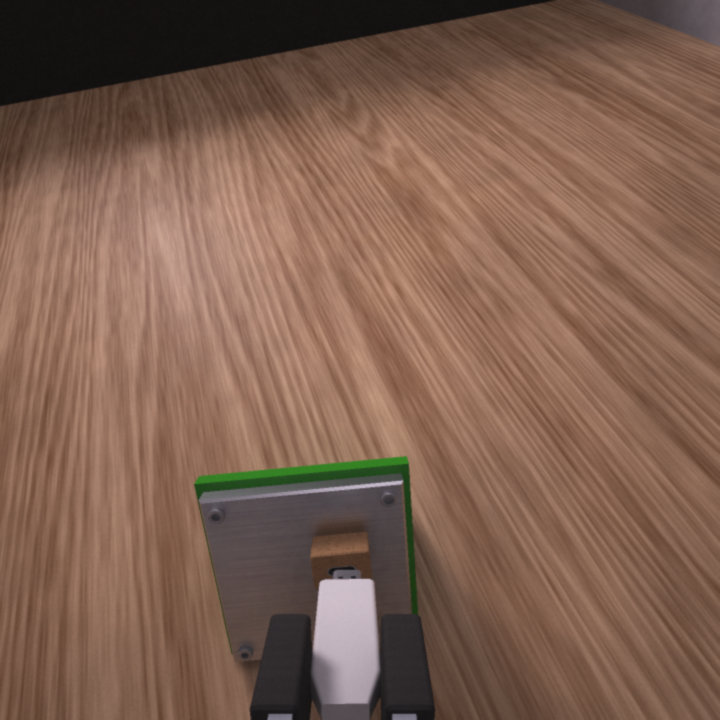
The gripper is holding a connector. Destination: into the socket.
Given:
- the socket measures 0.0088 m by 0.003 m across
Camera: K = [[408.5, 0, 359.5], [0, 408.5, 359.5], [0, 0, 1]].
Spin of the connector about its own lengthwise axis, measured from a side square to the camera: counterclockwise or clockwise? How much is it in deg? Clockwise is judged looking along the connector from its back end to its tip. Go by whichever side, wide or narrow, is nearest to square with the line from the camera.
1° counterclockwise
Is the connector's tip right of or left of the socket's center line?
right
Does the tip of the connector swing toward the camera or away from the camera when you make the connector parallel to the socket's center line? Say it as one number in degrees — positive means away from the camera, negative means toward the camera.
-4
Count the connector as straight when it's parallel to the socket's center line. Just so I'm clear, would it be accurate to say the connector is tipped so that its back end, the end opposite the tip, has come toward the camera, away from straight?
Yes
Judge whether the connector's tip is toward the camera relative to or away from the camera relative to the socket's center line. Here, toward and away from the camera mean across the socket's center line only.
toward
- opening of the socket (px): [341, 571]
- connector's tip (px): [347, 573]
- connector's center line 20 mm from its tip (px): [346, 630]
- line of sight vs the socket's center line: 43°
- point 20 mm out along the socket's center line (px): [341, 625]
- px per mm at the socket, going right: 3.1
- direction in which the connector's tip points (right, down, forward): [-0.02, -0.20, 0.98]
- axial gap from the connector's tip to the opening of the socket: 10.7 mm
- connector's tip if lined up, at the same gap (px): [341, 597]
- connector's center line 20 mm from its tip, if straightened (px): [347, 634]
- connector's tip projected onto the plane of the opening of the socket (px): [347, 547]
